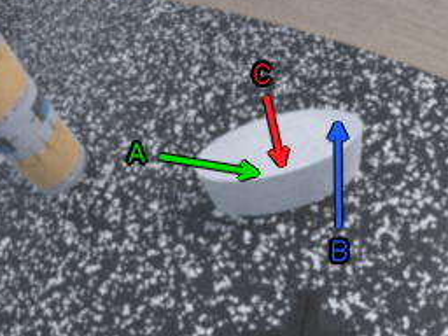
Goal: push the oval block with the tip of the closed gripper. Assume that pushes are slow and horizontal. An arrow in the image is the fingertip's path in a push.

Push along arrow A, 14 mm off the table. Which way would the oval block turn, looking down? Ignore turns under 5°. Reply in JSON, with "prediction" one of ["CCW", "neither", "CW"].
{"prediction": "CCW"}
